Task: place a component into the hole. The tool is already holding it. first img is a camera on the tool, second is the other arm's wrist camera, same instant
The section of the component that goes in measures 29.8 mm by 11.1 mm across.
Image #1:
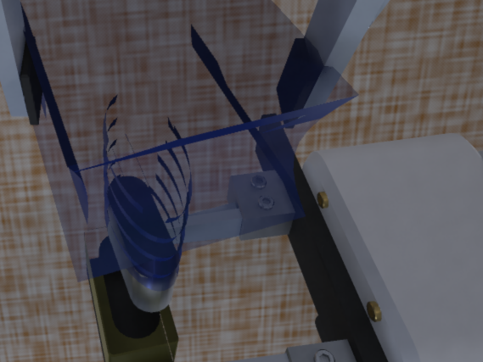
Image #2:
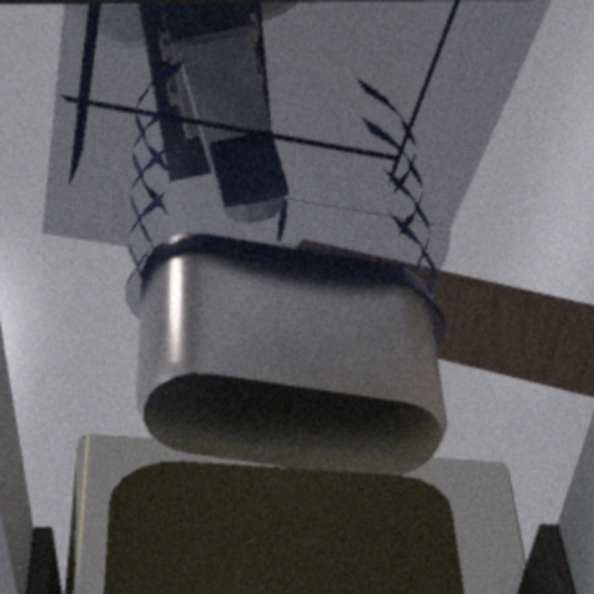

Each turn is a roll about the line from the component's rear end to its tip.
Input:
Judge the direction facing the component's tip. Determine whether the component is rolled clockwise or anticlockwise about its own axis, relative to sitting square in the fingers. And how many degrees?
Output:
Clockwise, 18.6°
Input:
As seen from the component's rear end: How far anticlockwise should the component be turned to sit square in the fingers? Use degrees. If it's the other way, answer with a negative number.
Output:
-18.6
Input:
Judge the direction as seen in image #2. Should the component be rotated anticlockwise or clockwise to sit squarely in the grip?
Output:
Anticlockwise
